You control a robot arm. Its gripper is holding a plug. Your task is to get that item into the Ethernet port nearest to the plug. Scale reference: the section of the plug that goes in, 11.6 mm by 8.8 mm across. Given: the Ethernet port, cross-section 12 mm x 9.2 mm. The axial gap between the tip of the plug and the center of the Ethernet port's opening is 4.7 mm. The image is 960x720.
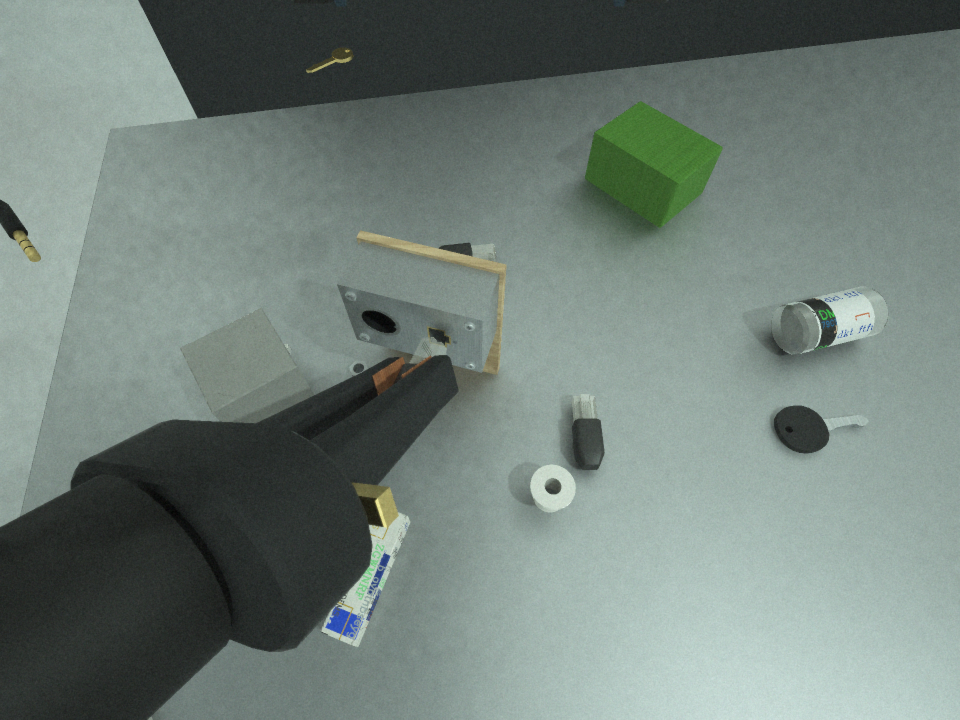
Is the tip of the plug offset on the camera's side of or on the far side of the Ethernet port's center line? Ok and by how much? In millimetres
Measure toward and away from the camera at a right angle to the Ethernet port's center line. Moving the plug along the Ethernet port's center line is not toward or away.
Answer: camera's side, 1 mm
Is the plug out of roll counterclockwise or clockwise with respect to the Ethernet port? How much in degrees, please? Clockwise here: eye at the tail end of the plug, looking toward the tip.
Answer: counterclockwise, 28°
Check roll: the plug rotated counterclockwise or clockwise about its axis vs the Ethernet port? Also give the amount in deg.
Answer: counterclockwise, 28°
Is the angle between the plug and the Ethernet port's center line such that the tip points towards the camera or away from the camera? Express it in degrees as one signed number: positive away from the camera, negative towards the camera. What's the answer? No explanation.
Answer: 1
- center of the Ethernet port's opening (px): [437, 337]
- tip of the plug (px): [434, 345]
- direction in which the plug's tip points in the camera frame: [0.33, -0.80, 0.51]
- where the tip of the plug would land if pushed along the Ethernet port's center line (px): [438, 336]
